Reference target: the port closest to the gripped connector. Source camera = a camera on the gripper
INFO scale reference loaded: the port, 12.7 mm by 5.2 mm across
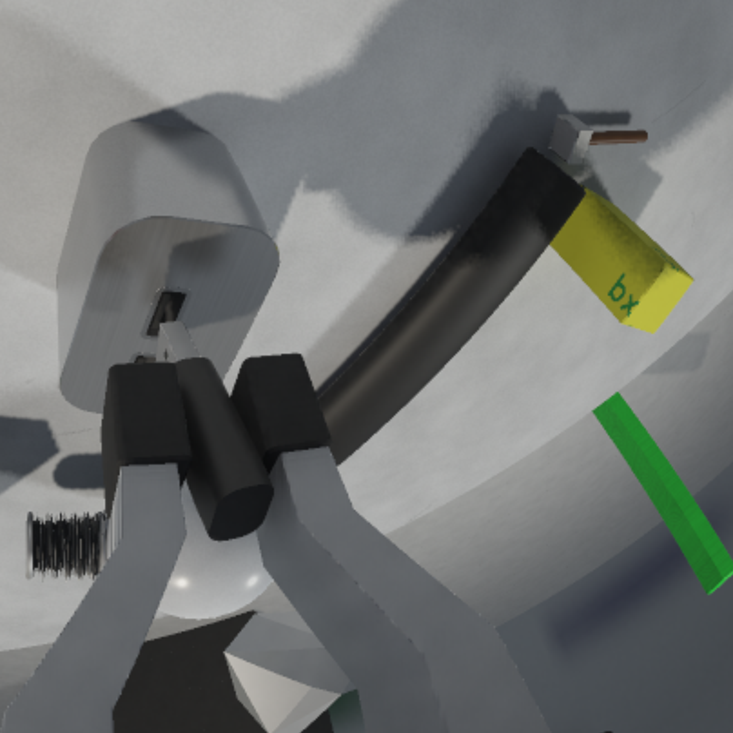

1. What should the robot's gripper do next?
Swing the gripped connector's back end 8 deg left and 5 deg farther from the camera, pivoting on its leading end. Twist it 10 deg clockwise, as seen from its back end. Move the gripped connector 0.8 mm right. Then slide it straight in.
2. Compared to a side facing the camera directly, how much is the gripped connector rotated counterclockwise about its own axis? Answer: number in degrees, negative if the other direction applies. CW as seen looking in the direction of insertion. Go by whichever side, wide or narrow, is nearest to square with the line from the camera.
-23
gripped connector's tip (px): (168, 345)
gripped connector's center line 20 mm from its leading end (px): (198, 416)
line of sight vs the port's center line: 45 deg
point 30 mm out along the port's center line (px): (190, 432)
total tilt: 9 deg
